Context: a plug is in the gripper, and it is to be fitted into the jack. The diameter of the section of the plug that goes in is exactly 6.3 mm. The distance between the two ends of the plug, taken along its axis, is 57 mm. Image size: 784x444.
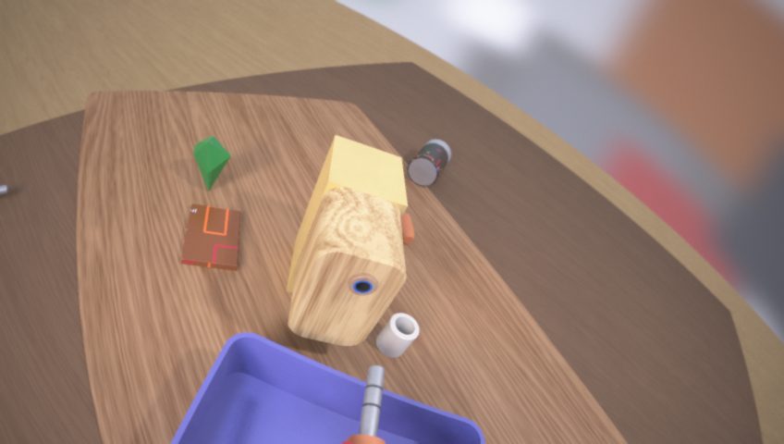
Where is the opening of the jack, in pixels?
(362, 286)
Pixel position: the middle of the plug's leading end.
(377, 367)
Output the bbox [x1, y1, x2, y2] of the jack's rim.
[355, 281, 370, 291]
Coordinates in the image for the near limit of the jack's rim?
(362, 281)
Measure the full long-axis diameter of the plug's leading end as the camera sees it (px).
12 px
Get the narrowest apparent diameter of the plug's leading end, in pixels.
6 px
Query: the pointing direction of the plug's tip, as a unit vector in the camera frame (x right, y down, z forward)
[0.10, -0.62, 0.78]
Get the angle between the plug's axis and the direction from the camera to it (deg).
60°
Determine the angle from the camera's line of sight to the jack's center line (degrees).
49°
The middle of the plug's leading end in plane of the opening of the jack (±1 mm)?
No
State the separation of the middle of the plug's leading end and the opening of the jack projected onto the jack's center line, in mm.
41.6 mm
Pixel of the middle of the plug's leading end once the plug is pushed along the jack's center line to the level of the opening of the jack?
(374, 285)
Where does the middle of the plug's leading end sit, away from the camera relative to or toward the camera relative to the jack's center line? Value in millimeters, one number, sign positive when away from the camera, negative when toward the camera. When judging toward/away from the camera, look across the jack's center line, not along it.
-1.2
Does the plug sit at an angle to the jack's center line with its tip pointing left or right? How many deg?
Right, 8°
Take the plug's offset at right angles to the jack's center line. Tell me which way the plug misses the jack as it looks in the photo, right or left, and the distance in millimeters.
Right, 5.3 millimeters
